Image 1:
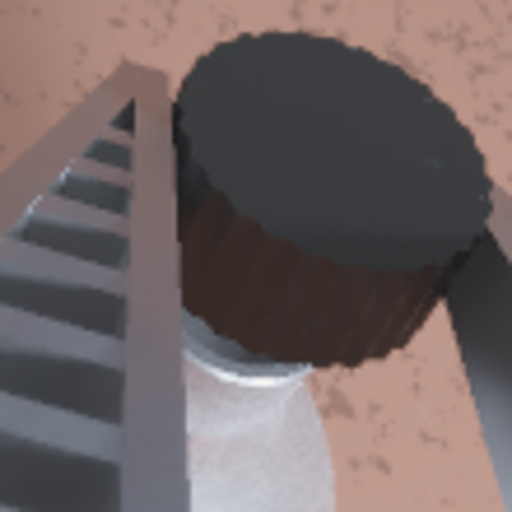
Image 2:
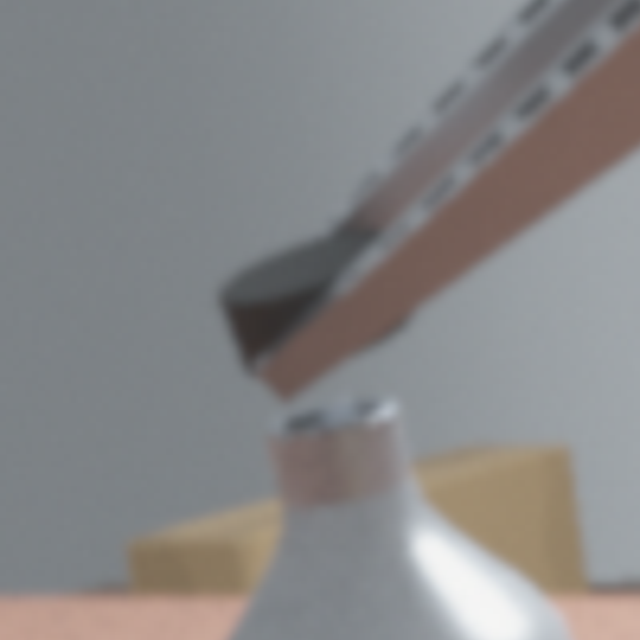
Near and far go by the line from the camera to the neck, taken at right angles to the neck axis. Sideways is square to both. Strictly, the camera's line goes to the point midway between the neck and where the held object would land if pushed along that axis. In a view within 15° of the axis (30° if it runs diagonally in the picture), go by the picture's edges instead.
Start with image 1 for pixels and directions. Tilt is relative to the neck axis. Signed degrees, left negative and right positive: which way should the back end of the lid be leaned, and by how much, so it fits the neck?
+8°
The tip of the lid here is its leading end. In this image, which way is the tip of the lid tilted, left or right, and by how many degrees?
Right, 8 degrees
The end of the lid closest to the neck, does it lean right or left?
It leans right.
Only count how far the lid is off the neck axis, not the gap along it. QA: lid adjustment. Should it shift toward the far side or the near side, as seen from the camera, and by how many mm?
Far side, 2.1 mm
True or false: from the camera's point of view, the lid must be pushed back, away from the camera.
True
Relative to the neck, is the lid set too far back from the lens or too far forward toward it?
Too far forward toward the lens, 2.1 mm.
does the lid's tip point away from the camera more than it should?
no
